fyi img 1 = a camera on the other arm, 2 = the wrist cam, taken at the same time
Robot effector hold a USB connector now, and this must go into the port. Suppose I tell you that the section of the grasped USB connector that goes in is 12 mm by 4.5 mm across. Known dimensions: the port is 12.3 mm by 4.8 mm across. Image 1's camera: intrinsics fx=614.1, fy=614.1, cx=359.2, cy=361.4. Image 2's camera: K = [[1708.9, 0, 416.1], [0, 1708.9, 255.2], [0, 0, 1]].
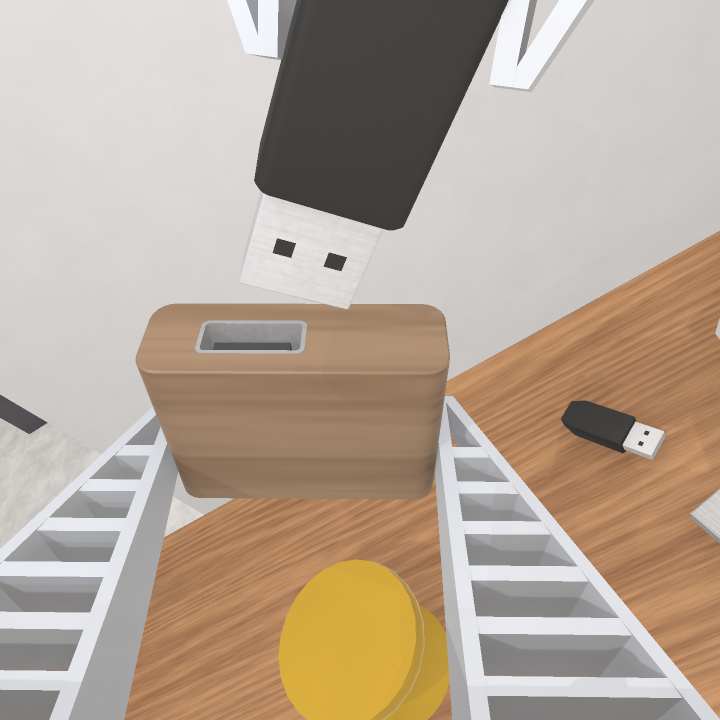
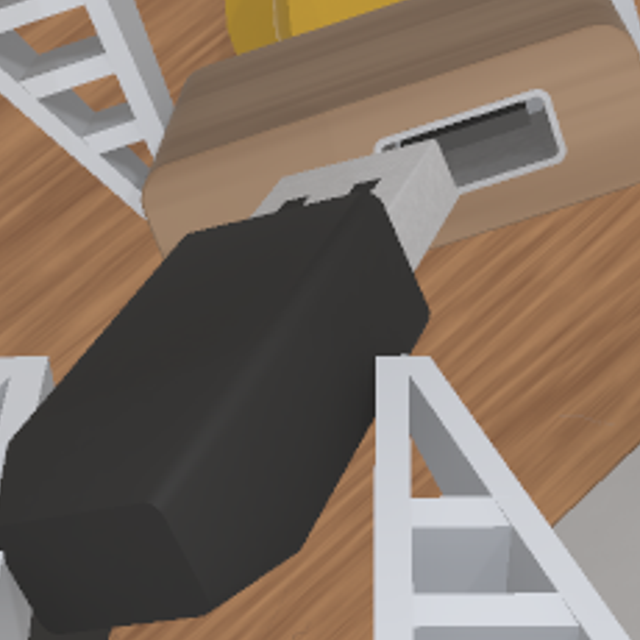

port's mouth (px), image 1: (252, 336)
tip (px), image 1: (295, 285)
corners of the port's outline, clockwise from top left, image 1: (206, 323), (302, 323), (299, 350), (199, 350)
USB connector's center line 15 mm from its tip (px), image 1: (339, 161)
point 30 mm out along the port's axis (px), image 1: (206, 94)
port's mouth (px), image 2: (470, 150)
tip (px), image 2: (369, 186)
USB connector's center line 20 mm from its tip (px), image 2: (258, 344)
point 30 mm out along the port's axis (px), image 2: (495, 311)
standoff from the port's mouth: 10.8 mm
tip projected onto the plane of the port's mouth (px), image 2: (370, 138)
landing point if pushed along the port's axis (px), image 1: (302, 355)
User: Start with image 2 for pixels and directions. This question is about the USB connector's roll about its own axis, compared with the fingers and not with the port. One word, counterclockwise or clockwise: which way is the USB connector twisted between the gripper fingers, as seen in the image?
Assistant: counterclockwise
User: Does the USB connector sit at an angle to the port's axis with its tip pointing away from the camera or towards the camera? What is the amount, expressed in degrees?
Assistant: 8° towards
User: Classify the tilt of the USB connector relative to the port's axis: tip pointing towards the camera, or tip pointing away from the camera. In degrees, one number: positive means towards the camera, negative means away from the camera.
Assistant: 8
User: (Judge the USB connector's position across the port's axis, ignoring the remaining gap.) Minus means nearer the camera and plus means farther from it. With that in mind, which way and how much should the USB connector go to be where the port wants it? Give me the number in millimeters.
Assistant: +1.5 mm
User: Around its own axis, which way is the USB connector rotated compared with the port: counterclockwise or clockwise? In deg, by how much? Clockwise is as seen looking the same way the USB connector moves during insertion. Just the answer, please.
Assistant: 3° counterclockwise
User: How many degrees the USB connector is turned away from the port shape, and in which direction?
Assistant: 3° counterclockwise
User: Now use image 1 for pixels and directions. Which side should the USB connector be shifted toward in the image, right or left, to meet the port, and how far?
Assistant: Left, 5.8 mm
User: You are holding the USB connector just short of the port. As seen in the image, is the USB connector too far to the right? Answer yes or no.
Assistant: Yes
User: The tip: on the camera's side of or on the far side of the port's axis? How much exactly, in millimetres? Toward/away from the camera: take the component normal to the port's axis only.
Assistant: 4.5 mm to the camera's side
